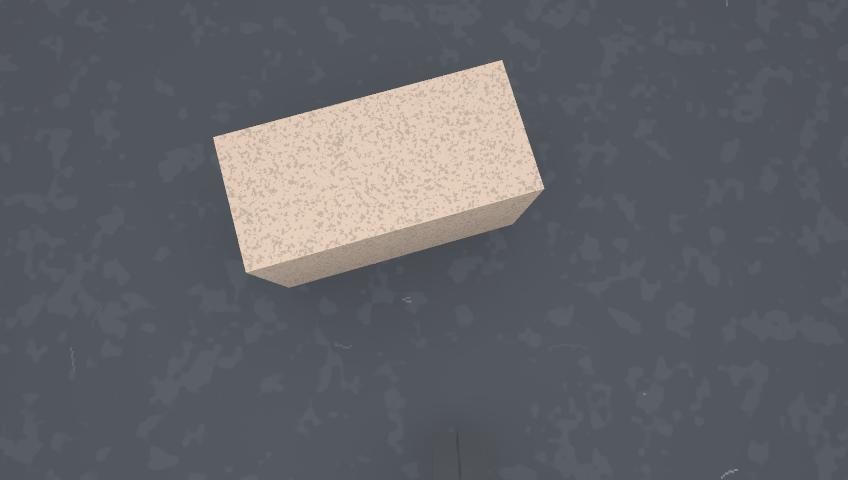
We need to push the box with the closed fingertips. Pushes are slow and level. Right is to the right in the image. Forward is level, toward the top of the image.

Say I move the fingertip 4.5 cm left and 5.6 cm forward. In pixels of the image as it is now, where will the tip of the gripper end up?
(288, 232)

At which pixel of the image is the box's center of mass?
(383, 186)

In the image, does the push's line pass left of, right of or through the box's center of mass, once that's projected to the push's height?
Left of it

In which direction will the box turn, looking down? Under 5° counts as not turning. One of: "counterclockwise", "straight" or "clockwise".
clockwise
